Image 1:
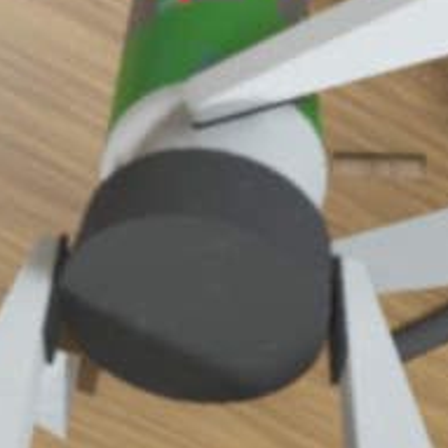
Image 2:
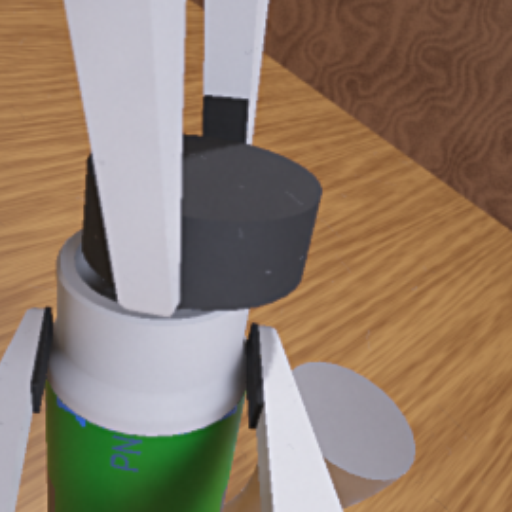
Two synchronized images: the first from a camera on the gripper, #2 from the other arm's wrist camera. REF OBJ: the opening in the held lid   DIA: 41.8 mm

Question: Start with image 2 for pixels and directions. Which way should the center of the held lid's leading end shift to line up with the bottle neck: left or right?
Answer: Left
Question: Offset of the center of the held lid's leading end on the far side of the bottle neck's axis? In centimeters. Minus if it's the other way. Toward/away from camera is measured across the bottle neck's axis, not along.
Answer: -0.06
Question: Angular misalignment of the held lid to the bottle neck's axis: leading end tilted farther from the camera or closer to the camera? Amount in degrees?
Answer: Closer, 6°
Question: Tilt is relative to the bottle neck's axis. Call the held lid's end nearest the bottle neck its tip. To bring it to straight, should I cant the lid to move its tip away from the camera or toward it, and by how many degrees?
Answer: Tip away from the camera, 6°
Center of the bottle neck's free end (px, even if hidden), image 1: (210, 264)
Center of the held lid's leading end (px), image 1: (206, 248)
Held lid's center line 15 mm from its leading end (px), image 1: (193, 308)
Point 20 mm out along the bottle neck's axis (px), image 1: (207, 346)
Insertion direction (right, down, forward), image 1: [0.03, -0.69, 0.72]
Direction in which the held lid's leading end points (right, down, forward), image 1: [0.14, -0.68, 0.72]
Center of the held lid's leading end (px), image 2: (192, 253)
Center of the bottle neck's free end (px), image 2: (156, 261)
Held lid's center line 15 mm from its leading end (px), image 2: (202, 184)
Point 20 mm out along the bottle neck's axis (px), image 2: (163, 173)
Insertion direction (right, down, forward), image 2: [-0.07, 0.81, 0.59]
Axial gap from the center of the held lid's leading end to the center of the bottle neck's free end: 0.31 cm
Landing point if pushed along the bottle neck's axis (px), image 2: (190, 266)
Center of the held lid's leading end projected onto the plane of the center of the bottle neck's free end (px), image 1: (206, 236)
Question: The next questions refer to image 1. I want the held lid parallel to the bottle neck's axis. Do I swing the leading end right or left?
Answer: Left
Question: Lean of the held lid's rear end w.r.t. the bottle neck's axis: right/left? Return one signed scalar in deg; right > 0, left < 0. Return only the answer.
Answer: -6
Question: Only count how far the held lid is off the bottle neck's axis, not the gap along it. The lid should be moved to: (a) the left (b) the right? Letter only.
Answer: b
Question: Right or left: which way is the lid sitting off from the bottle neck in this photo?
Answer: left
